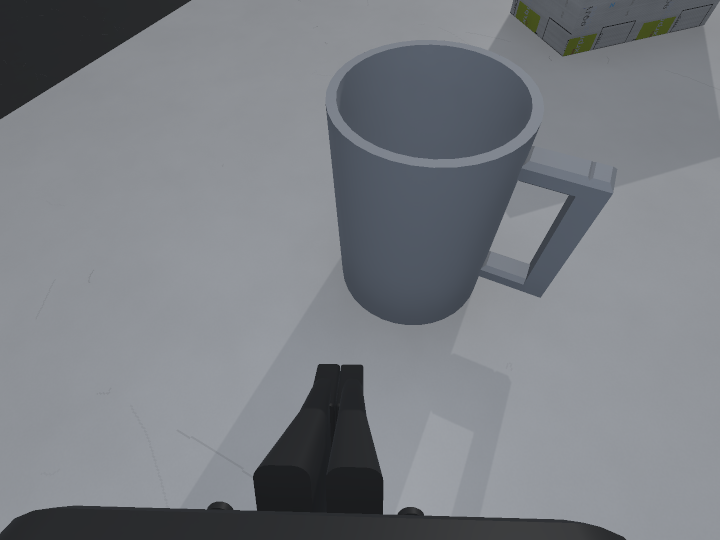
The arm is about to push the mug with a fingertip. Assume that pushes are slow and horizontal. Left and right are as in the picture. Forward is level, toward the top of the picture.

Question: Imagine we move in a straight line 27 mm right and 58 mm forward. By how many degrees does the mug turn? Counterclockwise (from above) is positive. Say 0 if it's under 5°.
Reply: 0
